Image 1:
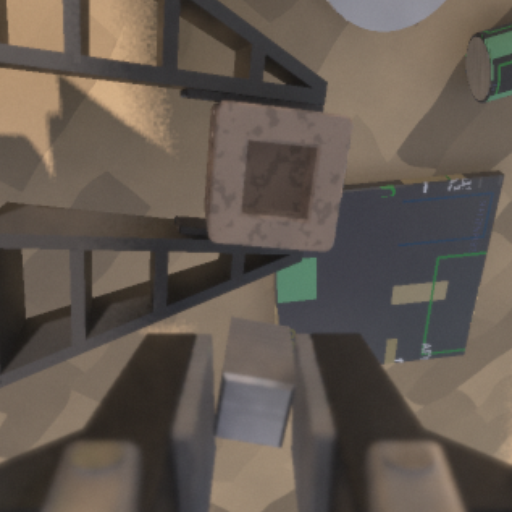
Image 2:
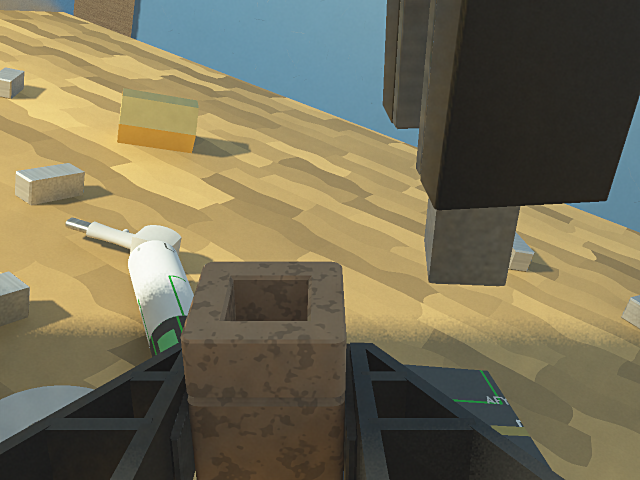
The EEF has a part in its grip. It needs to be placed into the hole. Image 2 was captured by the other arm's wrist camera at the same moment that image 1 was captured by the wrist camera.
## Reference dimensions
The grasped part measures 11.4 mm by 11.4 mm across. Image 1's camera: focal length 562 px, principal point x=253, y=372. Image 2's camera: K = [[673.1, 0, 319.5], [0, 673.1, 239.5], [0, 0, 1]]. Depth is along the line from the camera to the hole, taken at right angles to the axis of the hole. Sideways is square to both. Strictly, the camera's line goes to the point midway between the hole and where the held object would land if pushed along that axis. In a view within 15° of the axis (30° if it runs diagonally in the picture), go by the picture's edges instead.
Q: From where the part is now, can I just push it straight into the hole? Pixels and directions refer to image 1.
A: Not yet. Swing the part's back end 6° right and 4° away from the camera, pivoting on its leading end. Roll it 4° counterclockwise, as seen from its back end. Shift the part 18.3 mm right and 24.8 mm towards the camera. Then guide it straight in.

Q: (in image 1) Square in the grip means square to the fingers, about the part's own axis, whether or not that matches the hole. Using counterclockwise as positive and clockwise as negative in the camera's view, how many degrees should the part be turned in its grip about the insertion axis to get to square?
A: +10°

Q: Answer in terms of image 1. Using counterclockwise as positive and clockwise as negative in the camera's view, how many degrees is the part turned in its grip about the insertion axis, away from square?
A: -10°

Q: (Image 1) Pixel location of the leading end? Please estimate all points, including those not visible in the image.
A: x=255, y=347

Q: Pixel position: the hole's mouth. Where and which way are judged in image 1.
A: x=279, y=181

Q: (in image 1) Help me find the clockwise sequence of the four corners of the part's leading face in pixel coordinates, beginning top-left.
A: x=234, y=319, x=284, y=328, x=274, y=373, x=226, y=365

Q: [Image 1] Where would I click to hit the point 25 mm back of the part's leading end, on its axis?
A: x=253, y=406

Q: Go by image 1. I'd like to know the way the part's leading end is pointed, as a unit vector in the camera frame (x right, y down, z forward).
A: [0.02, -0.41, 0.91]

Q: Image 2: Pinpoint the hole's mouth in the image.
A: x=268, y=296

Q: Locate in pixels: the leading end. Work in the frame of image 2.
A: x=462, y=265

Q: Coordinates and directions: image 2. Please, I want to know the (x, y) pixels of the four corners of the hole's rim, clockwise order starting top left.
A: x=233, y=277, x=308, y=277, x=307, y=318, x=223, y=318

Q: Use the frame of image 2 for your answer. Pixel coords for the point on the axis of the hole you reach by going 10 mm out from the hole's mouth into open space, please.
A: x=266, y=242

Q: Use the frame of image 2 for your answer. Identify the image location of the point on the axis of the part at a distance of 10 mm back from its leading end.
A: x=469, y=211

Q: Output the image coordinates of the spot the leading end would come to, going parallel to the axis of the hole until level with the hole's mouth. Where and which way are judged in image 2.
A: x=458, y=302

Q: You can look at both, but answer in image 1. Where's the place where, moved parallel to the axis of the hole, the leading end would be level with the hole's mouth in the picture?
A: x=251, y=334
